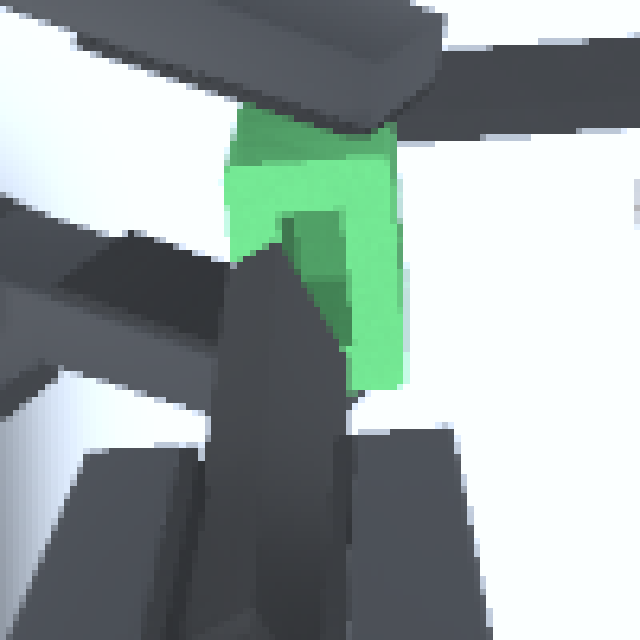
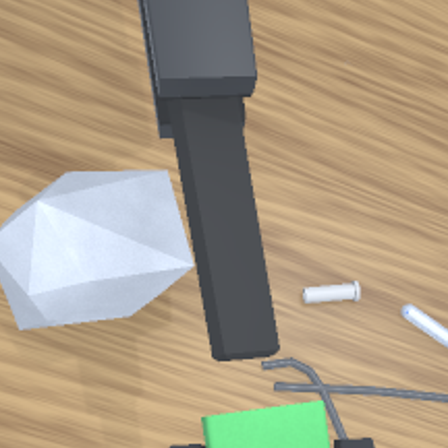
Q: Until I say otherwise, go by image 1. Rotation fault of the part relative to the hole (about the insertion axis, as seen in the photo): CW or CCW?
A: CCW

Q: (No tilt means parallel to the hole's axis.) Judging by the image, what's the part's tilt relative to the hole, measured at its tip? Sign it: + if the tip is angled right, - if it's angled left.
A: -1.7°

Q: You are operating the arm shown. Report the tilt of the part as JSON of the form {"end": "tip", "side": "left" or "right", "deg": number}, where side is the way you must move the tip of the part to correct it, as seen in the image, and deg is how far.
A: {"end": "tip", "side": "right", "deg": 1.7}

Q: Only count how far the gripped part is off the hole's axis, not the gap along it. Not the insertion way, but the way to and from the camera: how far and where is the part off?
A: 1 mm too close to the camera

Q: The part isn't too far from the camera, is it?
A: No, it isn't.

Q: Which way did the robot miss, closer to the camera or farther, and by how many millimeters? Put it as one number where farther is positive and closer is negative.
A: -1 mm

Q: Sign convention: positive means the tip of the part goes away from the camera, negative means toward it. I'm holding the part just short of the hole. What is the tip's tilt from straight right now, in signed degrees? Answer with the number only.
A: 1.6

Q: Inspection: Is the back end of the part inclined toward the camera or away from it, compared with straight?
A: The back end is inclined 1.6° toward the camera.

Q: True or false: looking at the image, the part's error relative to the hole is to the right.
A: False

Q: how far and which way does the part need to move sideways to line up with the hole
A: 2 mm right

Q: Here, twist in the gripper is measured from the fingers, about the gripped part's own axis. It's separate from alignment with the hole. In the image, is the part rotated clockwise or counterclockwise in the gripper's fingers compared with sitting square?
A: counterclockwise

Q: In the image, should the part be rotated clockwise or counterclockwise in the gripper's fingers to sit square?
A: clockwise

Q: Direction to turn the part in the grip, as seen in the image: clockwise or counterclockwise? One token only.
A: clockwise
